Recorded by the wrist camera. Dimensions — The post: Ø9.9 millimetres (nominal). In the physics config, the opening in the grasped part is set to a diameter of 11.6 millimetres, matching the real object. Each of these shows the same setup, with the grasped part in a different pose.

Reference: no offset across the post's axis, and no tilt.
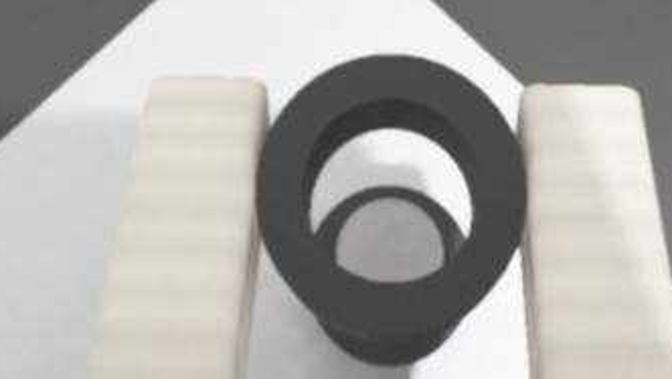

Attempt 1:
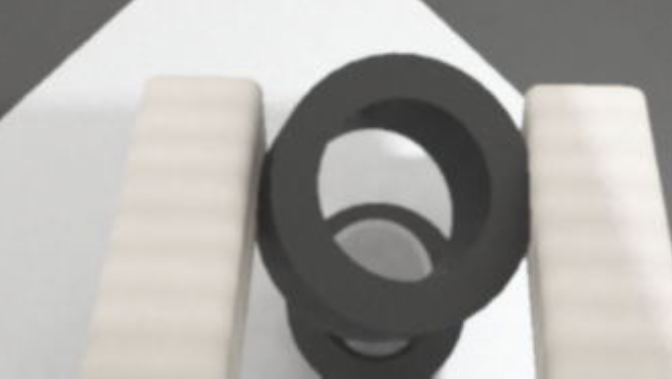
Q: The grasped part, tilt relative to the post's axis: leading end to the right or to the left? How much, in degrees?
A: 12° left
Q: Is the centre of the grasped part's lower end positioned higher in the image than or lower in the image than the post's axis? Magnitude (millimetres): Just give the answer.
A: 3 mm higher
